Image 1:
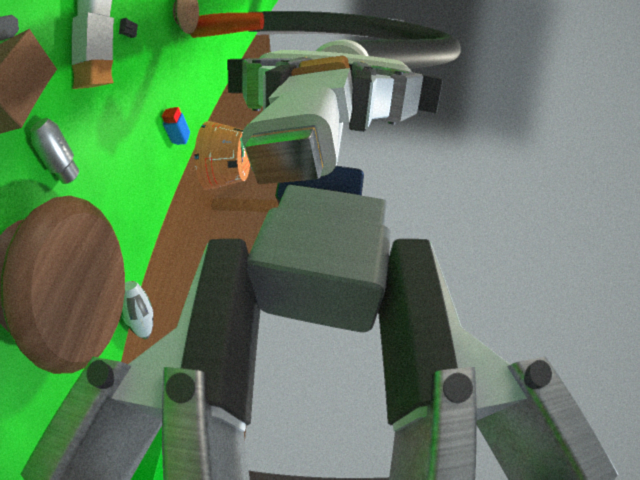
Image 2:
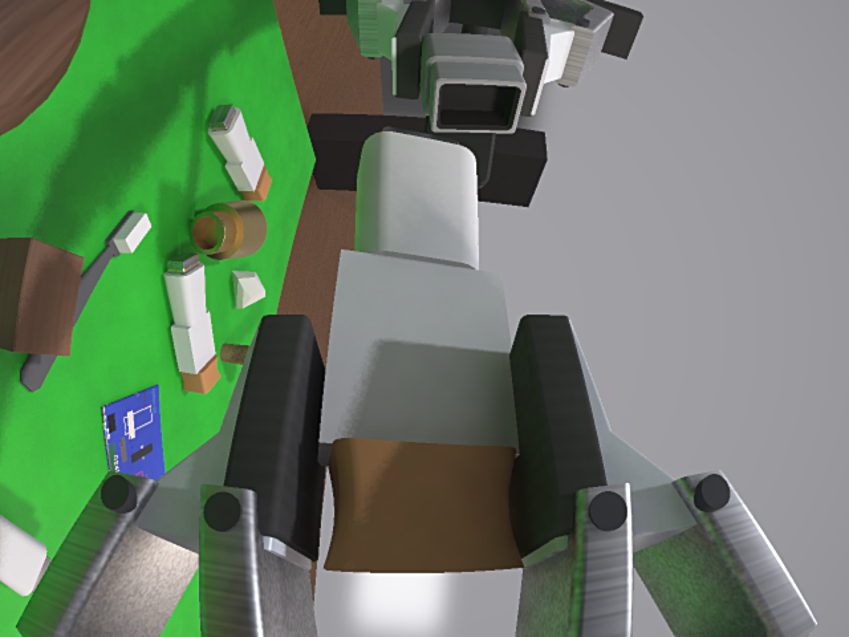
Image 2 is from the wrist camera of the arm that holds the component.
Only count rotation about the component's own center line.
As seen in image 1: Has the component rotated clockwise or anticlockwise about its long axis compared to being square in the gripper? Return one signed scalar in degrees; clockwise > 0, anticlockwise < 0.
-13.1
